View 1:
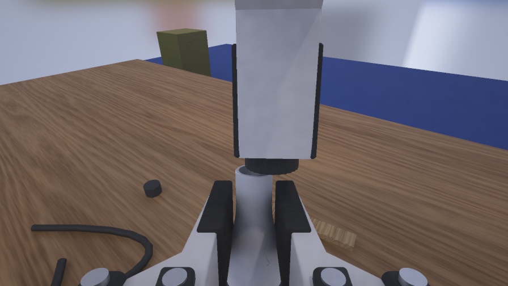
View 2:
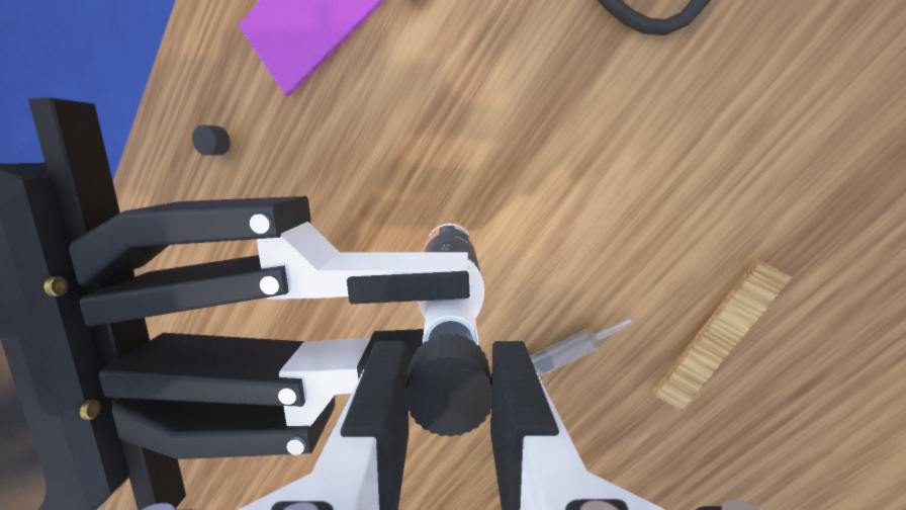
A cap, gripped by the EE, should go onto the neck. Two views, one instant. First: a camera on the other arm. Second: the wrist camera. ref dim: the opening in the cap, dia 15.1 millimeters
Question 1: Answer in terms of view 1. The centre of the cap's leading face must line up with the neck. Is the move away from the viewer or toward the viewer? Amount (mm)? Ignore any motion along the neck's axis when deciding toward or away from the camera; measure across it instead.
0 mm
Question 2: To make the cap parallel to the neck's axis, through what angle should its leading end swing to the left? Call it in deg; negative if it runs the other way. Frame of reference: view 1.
0
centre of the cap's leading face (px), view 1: [271, 165]
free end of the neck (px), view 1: [253, 169]
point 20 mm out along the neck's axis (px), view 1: [253, 113]
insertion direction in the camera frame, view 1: [0.00, 0.97, 0.24]
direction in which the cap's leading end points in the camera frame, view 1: [0.00, 0.97, 0.24]
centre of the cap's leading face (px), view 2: [449, 370]
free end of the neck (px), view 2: [450, 342]
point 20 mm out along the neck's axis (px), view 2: [451, 386]
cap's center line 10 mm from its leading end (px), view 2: [449, 393]
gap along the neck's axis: 2 mm
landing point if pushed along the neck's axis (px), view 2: [449, 366]
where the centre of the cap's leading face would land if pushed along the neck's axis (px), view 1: [271, 170]
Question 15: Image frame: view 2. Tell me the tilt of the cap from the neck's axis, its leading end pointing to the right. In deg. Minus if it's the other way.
0
